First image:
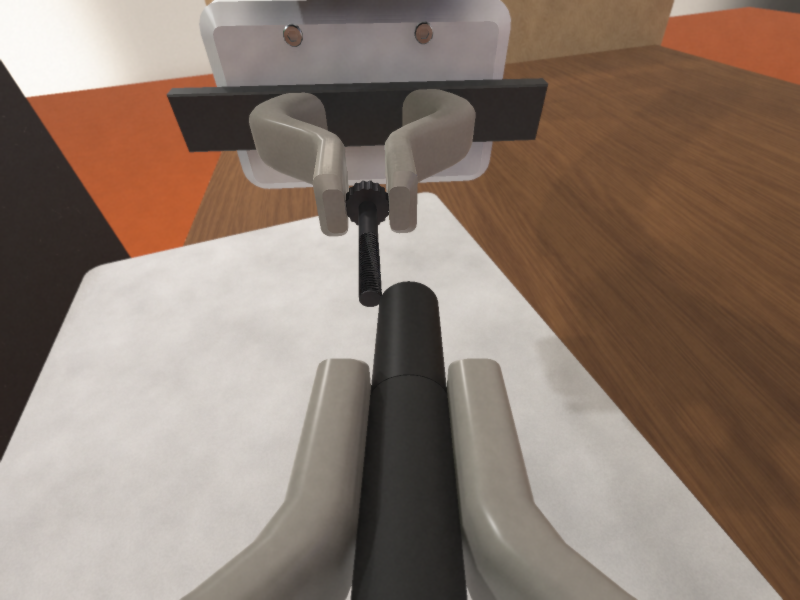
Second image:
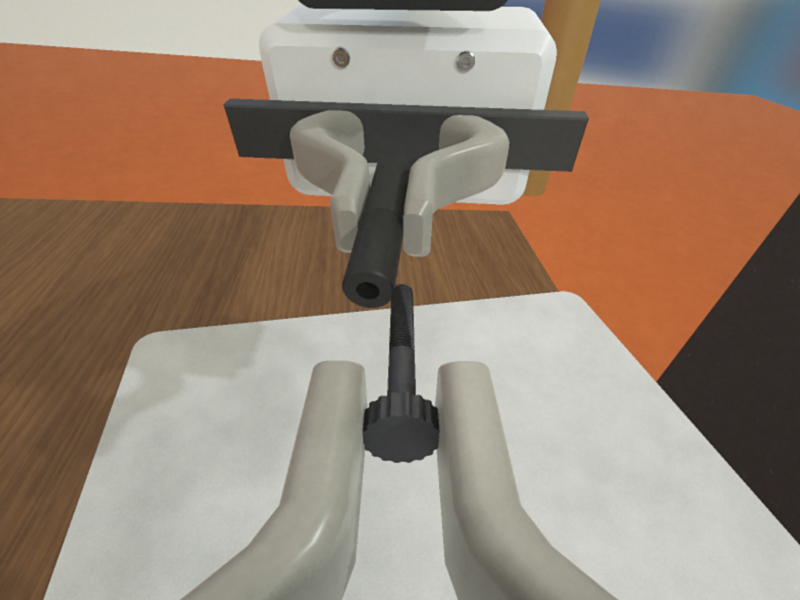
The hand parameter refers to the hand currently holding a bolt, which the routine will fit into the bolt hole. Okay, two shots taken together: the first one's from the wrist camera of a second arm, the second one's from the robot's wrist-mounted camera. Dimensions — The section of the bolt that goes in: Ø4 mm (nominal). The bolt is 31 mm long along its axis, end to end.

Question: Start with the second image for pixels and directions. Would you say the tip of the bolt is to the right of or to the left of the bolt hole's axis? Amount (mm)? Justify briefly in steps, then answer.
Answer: Tip at (402, 292), bolt hole at (367, 290)
Gap along the axis ≈ 0.5 mm
Pushed straight in, it lands at (402, 290)
Its miss has a component of 33.9 px right
Scale that way ≈ 5.5 px/mm
Offset = 33.9 / 5.5 = 6.2 mm
=> Right, 6.2 mm
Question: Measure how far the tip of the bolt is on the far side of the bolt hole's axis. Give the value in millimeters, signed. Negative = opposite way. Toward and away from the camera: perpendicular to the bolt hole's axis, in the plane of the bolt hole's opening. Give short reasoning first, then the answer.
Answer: The second image: tip at (402, 292), bolt hole at (367, 290)
The first image: tip at (370, 299), bolt hole at (408, 304)
Let g be the gap along the axis, d the offset away from the second image's camera, and s the offset to the right in the second image
s ≈ 6.2 mm
In the second image it looks -1.1 mm out along the axis: 0.7 g + 0.71 d - 0.04 s = -1.1
In the first image it looks 0.8 mm out along the axis: 0.6 g - 0.79 d - 0.13 s = 0.8
Solving: g = 0.5 mm, d = -1.7 mm
=> -1.7
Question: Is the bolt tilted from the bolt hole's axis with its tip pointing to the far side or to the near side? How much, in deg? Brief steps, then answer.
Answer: If it were straight, the bolt would be seen about 44° from end-on
It's seen about 35° from end-on
Its tail end leans 44 - 35 = 9° to the near side, so its tip points to the far side
=> Far side, 9°
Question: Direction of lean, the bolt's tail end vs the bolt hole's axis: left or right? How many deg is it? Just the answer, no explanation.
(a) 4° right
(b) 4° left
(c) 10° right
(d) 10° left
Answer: a
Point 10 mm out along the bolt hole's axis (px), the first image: (408, 271)
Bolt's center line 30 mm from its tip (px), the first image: (367, 202)
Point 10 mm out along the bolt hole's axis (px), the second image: (358, 332)
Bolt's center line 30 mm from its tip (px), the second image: (401, 435)
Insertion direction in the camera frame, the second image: [0.09, -0.71, 0.70]
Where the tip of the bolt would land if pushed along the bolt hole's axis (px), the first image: (370, 301)
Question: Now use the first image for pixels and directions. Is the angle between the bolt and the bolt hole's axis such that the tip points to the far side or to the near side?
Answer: Far side
